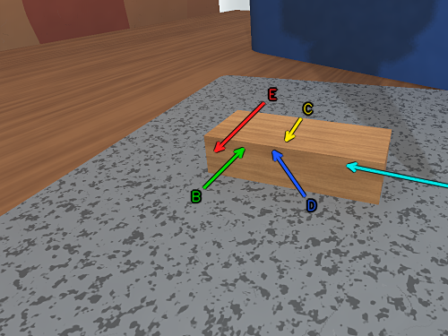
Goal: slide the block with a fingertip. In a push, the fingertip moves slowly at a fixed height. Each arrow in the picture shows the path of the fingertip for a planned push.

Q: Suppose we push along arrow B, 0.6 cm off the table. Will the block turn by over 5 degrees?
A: Yes.
